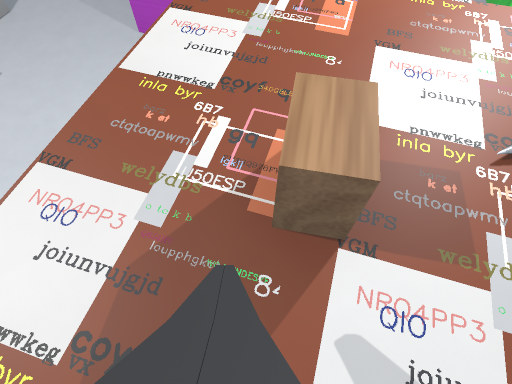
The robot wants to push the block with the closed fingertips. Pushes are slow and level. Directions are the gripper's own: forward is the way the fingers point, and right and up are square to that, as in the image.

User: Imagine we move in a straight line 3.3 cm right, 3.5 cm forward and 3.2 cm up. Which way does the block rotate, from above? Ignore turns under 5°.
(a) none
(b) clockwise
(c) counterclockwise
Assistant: a

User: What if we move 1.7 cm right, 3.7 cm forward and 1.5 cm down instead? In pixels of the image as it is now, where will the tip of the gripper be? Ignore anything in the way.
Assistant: (266, 260)

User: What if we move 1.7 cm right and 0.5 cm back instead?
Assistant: (270, 279)

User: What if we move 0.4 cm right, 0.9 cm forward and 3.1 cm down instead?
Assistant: (238, 328)

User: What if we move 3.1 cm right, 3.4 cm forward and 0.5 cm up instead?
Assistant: (296, 226)

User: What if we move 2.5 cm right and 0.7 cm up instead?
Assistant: (294, 255)

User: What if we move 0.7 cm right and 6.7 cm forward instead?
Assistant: (246, 212)
